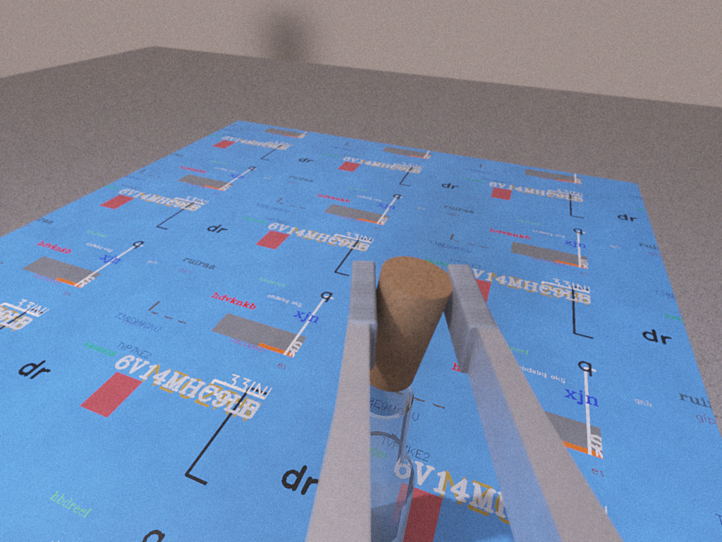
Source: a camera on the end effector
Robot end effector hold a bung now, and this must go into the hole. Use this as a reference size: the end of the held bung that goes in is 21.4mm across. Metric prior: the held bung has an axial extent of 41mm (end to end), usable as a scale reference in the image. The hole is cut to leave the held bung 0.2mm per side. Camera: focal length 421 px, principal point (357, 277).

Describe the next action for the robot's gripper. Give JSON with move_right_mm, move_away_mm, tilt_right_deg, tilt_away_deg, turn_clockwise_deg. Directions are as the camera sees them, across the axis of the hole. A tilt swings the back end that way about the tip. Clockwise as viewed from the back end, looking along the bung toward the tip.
{"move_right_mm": 0.1, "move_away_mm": 11.8, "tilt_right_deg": -9, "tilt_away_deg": -5, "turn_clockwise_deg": 0}
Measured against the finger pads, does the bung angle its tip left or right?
left
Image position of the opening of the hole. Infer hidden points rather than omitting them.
(384, 393)
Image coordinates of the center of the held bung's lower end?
(386, 369)
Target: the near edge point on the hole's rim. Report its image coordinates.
(382, 415)
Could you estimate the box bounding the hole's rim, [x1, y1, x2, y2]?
[358, 373, 410, 415]
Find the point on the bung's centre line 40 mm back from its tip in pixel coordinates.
(416, 278)
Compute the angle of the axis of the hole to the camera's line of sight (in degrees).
37°
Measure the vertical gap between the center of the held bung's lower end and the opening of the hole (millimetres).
29 mm
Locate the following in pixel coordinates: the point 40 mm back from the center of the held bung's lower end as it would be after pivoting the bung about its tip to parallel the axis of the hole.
(395, 281)
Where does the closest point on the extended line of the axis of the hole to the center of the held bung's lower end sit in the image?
(389, 345)
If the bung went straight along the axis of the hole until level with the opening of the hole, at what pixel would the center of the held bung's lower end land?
(381, 417)
